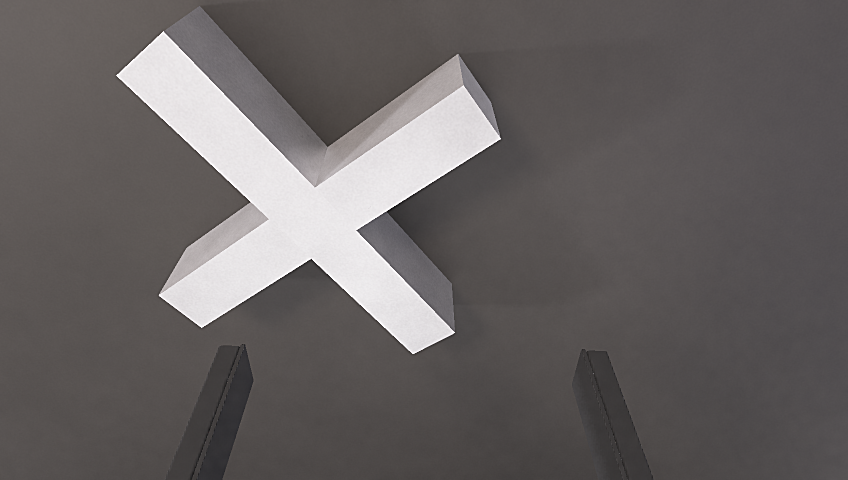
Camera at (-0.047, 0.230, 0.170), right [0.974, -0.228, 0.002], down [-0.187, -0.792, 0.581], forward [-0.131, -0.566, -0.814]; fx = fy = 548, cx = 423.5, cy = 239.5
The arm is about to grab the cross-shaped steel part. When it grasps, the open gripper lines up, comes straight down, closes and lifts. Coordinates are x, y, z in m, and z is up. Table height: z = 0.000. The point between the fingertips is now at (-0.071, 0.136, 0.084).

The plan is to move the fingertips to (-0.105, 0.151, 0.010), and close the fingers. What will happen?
It's held firmly, and lifts cleanly.

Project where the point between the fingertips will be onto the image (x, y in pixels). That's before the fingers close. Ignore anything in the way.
(307, 180)

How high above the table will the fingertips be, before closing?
0.010 m

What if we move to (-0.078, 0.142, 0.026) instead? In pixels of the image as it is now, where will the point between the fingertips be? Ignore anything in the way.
(391, 213)

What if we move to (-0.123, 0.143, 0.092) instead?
(180, 411)

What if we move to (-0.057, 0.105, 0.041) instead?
(481, 320)
